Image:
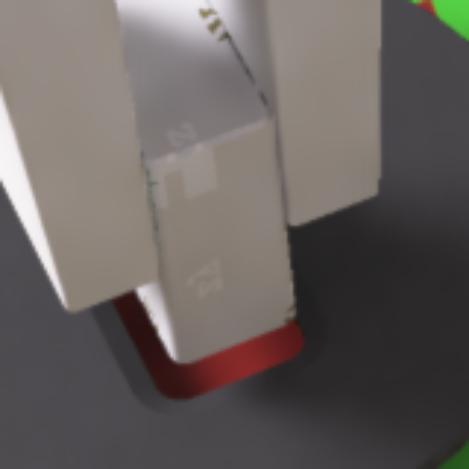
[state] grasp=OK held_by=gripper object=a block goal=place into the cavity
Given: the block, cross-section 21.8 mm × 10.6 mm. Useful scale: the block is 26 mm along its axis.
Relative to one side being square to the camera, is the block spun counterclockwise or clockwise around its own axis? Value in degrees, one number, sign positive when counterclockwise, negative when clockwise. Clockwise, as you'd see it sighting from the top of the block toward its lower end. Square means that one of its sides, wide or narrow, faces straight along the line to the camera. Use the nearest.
16
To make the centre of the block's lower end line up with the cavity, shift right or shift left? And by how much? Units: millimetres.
0.6 mm left
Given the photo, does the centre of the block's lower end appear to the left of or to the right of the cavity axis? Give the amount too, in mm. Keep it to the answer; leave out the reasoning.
0.6 mm right
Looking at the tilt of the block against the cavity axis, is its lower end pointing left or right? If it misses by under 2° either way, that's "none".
none
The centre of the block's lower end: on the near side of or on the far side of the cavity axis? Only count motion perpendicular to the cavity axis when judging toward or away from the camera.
near side
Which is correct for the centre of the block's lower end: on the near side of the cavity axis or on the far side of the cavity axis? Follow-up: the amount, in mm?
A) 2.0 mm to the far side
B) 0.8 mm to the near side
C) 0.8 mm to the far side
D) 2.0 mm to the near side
B
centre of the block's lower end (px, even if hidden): [186, 246]
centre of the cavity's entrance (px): [182, 265]
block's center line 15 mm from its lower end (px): [169, 133]
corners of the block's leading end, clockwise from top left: [81, 176], [192, 134], [294, 319], [180, 365]
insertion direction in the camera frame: [-0.03, 0.62, 0.78]
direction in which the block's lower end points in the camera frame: [-0.03, 0.62, 0.78]
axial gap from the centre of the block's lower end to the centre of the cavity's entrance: 3.4 mm
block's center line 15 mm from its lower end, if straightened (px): [169, 132]
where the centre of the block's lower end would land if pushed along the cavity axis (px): [190, 272]
